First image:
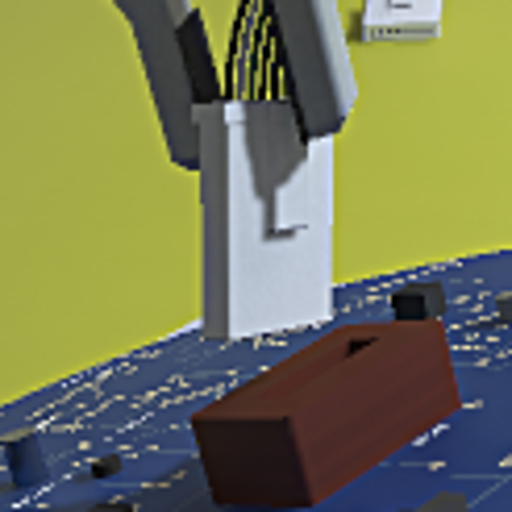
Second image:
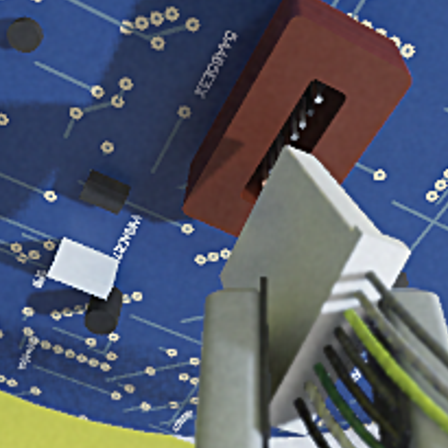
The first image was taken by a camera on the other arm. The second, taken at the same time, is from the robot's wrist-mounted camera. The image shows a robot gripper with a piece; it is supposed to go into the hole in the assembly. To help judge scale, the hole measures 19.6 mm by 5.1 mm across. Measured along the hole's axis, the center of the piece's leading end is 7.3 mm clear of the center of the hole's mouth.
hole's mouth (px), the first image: [316, 368]
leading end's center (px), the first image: [267, 331]
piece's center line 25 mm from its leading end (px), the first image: [268, 112]
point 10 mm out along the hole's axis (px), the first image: [297, 290]
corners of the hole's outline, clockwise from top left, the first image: [250, 399], [349, 339], [380, 337], [282, 398]
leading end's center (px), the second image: [266, 217]
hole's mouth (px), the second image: [291, 148]
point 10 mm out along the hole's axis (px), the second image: [294, 190]
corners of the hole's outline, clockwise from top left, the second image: [313, 77], [348, 95], [271, 212], [238, 197]
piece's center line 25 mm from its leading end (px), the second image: [328, 331]
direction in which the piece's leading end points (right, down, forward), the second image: [-0.21, -0.37, 0.91]
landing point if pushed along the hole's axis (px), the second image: [265, 186]
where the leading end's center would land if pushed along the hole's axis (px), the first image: [282, 388]
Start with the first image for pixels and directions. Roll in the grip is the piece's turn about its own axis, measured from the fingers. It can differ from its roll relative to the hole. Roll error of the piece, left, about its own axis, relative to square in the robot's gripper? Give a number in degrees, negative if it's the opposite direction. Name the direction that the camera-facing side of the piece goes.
26
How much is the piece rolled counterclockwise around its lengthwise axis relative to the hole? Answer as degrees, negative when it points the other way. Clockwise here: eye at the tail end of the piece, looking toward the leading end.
1
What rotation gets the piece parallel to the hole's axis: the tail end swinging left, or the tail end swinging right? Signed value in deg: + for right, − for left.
-15
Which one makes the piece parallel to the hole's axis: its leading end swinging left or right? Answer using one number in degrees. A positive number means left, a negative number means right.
-15
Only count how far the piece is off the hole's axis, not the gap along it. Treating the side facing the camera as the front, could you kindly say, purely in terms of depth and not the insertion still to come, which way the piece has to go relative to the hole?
Toward the back
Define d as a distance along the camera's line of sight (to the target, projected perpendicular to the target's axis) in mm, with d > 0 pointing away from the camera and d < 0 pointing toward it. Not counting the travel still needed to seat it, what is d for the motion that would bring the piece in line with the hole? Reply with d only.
4.6
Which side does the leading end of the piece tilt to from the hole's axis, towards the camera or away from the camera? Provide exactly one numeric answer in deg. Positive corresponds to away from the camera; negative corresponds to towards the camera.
-6
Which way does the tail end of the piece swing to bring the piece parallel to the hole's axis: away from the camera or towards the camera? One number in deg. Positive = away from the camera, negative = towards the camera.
-6
